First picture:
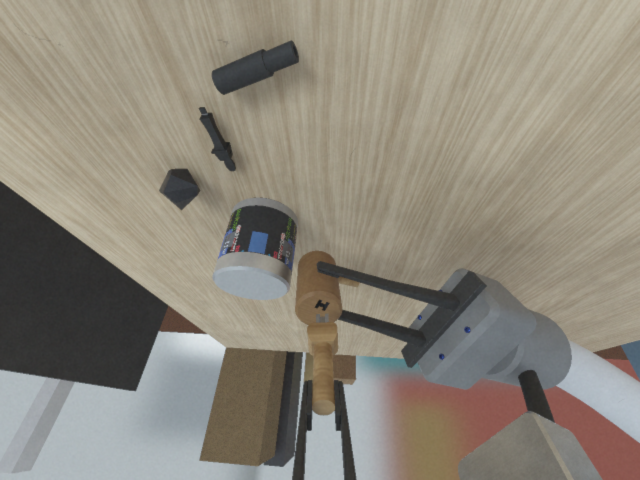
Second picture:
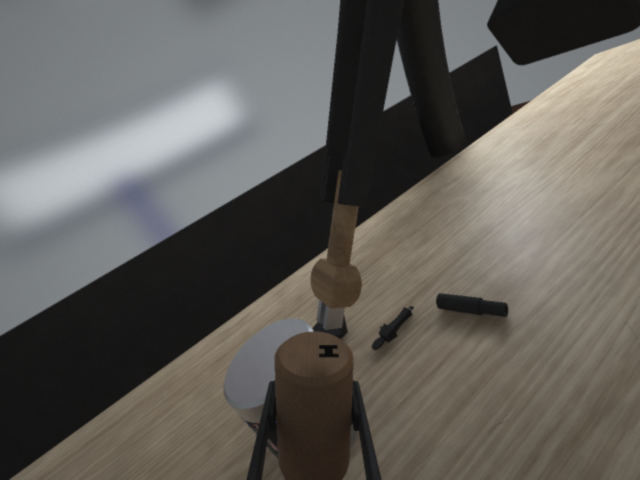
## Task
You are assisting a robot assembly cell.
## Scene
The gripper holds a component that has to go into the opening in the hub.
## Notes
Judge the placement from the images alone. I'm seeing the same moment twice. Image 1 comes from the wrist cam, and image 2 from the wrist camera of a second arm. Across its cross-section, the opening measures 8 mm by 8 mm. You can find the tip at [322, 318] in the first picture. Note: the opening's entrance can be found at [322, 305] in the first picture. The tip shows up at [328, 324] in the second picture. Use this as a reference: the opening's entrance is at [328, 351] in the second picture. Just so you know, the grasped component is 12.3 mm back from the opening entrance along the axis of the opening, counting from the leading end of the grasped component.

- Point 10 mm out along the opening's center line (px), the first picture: [322, 316]
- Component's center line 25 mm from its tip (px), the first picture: [322, 346]
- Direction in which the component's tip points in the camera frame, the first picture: [0.02, -0.32, 0.95]
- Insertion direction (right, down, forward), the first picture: [-0.01, -0.46, 0.89]
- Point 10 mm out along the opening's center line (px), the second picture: [328, 329]
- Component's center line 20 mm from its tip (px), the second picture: [335, 277]
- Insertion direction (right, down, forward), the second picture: [0.00, 0.97, 0.23]
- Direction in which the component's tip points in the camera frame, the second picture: [-0.13, 0.98, 0.14]
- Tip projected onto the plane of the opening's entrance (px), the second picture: [328, 350]
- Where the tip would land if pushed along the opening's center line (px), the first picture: [321, 305]
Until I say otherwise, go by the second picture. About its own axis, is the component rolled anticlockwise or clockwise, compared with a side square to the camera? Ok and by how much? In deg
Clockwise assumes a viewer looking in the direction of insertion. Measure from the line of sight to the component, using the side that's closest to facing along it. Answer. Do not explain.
34.8° anticlockwise
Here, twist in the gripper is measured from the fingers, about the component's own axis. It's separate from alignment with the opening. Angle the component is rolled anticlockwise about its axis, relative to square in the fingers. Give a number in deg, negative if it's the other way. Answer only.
2.4
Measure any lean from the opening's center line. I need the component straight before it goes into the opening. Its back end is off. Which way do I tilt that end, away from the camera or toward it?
Toward the camera.
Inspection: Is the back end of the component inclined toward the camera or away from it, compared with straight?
The back end is inclined 6.1° away from the camera.
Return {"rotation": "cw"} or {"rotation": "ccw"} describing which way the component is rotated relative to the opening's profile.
{"rotation": "ccw"}
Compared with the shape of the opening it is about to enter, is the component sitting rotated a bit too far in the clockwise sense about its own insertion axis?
No
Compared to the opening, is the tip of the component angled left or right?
Left.
